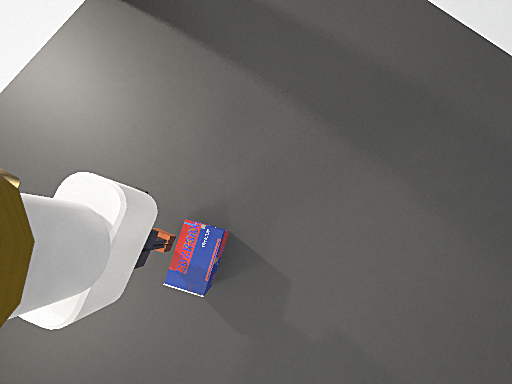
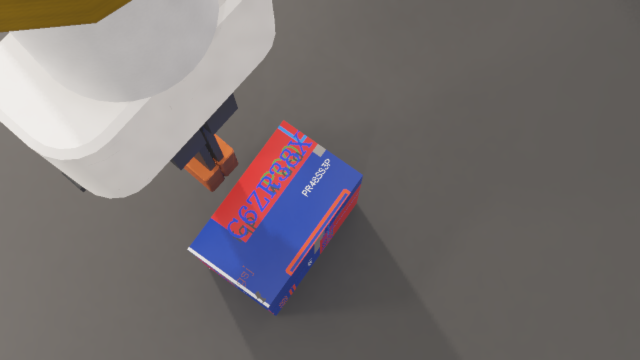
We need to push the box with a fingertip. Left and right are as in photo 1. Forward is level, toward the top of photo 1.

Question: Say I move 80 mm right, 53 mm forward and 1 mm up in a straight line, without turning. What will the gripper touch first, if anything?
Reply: The box
